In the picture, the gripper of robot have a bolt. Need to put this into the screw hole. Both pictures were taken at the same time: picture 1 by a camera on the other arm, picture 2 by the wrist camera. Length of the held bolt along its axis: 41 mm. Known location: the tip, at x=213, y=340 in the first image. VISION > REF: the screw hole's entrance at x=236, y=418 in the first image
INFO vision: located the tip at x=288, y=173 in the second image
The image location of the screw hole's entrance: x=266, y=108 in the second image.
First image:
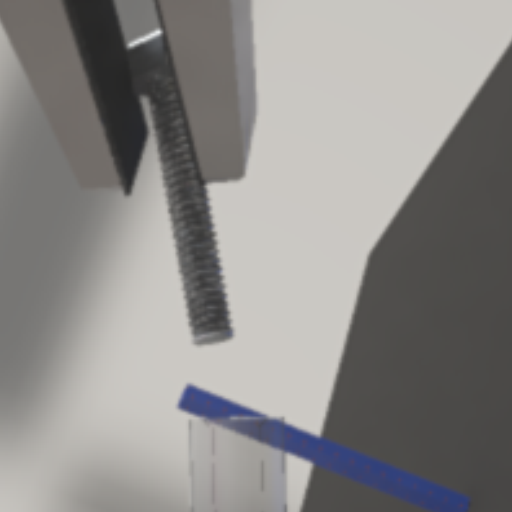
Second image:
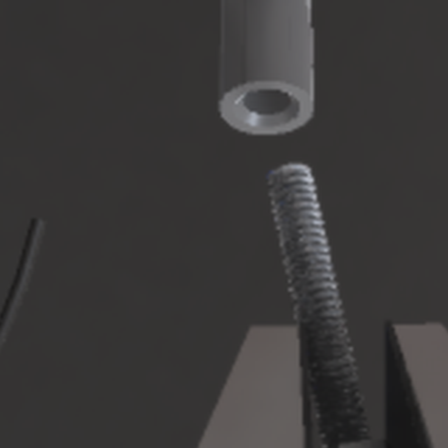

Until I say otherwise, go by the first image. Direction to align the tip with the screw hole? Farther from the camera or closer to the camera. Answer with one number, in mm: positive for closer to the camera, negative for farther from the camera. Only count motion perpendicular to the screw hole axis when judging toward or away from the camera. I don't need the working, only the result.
0
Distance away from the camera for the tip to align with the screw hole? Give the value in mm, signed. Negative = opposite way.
0
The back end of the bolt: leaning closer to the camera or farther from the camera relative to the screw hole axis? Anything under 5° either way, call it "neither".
farther
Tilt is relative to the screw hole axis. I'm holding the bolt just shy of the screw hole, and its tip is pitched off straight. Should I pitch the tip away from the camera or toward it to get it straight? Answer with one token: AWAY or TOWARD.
AWAY
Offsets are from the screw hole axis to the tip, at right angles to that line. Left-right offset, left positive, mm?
3 mm
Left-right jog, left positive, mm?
-3 mm
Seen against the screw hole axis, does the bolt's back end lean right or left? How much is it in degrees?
left, 8.6°
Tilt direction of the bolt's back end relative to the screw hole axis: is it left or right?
left
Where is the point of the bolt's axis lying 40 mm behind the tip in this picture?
x=161, y=55
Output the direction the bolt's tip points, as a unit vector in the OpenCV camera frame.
[0.17, 0.98, -0.09]
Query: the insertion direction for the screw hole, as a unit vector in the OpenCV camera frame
[0.03, 1.00, 0.04]
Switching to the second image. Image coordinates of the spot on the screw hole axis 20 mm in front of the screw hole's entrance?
x=267, y=241
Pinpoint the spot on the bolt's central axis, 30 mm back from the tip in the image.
x=337, y=400
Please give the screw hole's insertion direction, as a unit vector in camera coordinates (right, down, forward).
[-0.01, -0.85, 0.52]
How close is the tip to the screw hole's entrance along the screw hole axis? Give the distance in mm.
10 mm
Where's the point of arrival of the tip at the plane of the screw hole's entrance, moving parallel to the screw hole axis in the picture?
x=287, y=107
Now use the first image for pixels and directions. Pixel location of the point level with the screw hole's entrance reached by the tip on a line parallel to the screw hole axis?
x=215, y=418
